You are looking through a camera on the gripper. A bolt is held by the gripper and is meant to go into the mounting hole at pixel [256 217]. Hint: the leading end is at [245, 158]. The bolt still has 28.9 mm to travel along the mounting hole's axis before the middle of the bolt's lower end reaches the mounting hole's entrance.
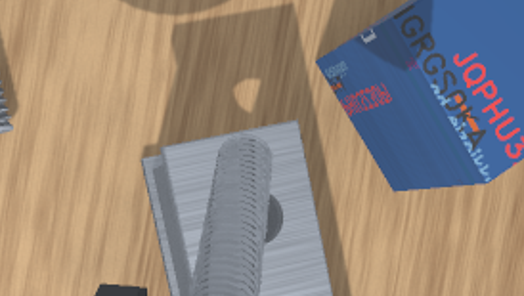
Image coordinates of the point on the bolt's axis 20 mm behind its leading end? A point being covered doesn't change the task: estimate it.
[238, 206]
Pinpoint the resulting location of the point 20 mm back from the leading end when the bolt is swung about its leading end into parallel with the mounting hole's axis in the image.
[265, 152]
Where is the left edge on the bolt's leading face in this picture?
[218, 154]
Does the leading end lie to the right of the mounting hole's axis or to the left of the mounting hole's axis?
Left
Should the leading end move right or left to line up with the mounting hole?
Right
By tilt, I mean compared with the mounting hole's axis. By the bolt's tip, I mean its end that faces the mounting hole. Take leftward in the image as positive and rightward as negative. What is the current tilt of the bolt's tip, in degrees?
-13.5°
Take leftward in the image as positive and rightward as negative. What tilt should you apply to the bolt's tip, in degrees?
13.5°
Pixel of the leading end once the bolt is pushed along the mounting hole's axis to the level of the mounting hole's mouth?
[222, 165]
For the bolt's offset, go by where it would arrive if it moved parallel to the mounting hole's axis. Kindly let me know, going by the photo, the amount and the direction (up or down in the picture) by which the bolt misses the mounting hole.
Up, 12.2 mm
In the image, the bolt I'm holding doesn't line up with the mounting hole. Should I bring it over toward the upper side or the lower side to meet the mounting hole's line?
lower
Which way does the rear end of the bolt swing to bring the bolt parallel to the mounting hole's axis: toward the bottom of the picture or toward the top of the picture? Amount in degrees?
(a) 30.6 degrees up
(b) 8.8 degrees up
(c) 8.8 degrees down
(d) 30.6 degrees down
a
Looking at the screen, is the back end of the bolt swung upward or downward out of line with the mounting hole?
downward
